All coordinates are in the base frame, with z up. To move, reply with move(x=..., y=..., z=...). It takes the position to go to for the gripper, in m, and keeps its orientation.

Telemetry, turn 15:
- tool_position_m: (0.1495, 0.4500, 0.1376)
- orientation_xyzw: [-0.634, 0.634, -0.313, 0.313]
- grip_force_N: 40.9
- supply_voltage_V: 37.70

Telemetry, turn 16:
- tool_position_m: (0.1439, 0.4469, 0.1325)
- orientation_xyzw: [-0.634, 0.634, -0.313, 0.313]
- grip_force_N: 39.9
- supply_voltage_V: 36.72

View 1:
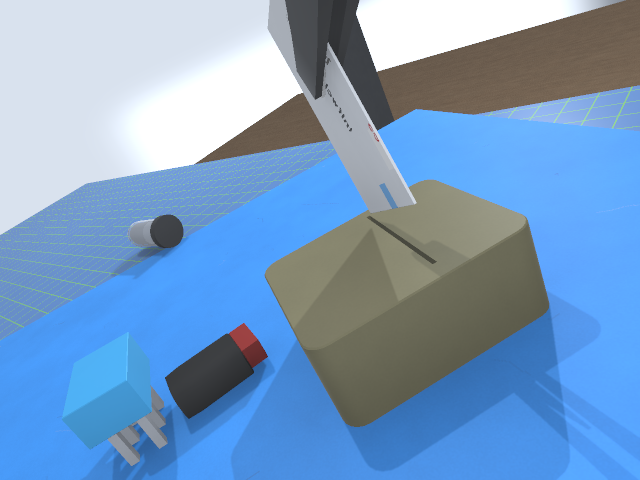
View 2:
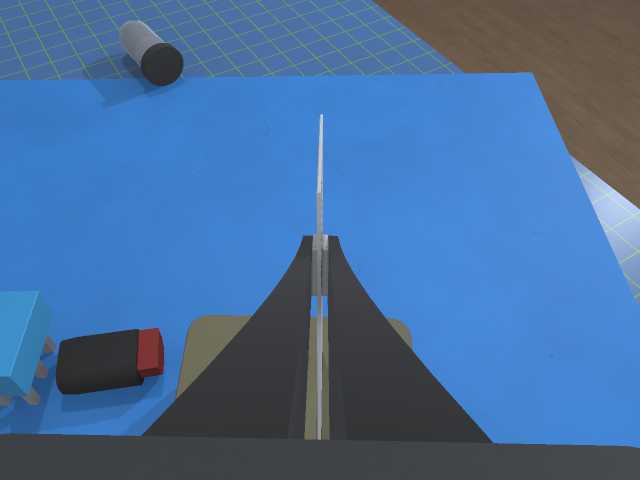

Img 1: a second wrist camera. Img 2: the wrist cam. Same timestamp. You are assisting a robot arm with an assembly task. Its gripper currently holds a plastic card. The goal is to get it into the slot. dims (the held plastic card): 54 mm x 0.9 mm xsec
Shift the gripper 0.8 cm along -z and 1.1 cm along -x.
move(x=0.1329, y=0.4469, z=0.1245)

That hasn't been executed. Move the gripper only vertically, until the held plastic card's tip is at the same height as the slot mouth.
move(x=0.1439, y=0.4469, z=0.1190)

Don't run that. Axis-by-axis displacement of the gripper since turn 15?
(-0.0056, -0.0031, -0.0051)
